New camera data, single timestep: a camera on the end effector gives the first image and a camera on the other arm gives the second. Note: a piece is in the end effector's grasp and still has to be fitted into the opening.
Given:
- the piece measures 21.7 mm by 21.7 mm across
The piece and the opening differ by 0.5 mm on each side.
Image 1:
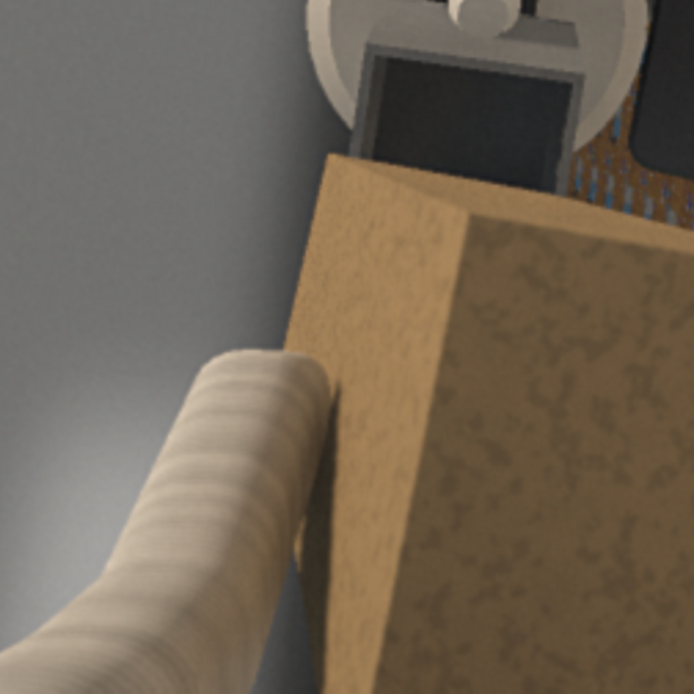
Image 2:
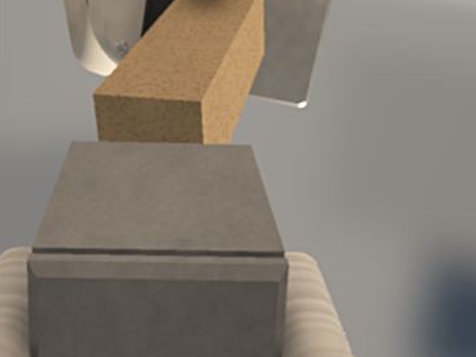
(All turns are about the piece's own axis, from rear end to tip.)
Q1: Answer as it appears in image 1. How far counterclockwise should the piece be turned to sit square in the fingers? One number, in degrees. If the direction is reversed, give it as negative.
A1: +9
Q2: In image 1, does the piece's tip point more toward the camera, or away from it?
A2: away
